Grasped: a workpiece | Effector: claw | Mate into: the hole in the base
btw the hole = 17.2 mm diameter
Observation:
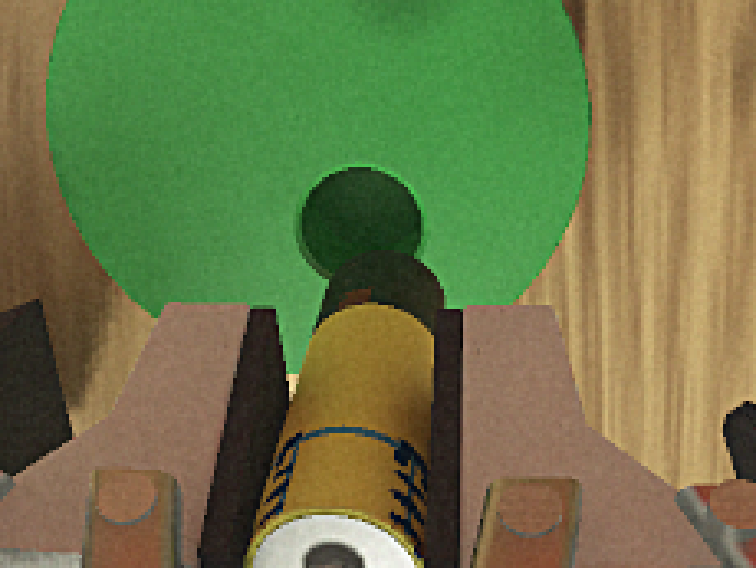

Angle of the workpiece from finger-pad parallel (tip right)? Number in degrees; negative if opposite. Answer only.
0
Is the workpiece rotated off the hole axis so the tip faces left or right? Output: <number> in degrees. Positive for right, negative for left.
0
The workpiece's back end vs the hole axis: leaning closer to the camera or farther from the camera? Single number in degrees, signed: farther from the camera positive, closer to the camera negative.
0
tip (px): [385, 304]
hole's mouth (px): [360, 228]
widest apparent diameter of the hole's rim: 123 px
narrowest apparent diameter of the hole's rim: 113 px
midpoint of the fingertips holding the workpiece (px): [363, 384]
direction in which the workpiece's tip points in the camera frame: [0.00, -0.39, 0.92]
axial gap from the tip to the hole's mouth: 24.4 mm
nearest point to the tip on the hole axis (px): [339, 303]
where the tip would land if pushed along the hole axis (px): [399, 228]
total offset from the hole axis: 5.4 mm
